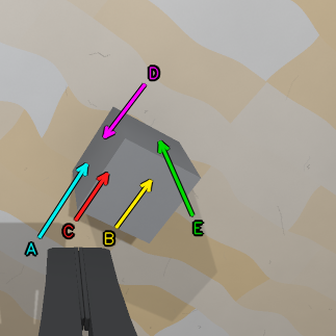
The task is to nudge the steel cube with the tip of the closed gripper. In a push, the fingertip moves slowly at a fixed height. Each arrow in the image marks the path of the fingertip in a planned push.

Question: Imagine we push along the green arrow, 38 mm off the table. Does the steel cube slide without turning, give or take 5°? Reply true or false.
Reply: false
